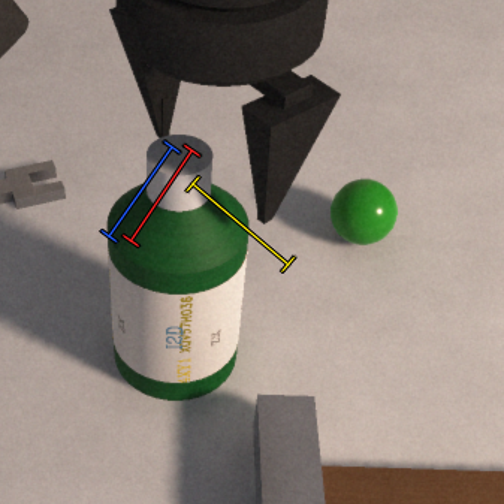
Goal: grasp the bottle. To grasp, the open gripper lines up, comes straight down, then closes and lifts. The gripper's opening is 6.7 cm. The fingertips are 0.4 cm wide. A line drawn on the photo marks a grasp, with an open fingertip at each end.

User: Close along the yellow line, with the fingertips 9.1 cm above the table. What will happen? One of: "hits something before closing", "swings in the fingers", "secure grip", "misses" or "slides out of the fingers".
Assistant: hits something before closing
